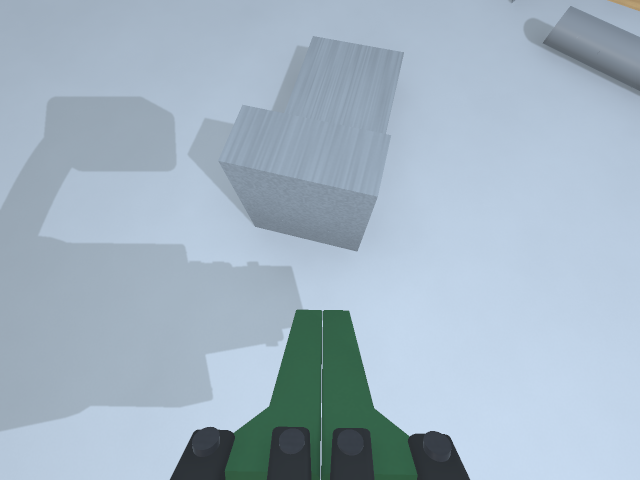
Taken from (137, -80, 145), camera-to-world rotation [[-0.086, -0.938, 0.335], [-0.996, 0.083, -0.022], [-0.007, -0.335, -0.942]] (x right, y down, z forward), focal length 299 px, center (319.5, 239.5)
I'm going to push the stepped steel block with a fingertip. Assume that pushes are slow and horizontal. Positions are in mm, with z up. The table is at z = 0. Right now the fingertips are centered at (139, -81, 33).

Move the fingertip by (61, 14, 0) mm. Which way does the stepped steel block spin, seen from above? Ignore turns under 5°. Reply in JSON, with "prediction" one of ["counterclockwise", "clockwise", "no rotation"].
{"prediction": "clockwise"}
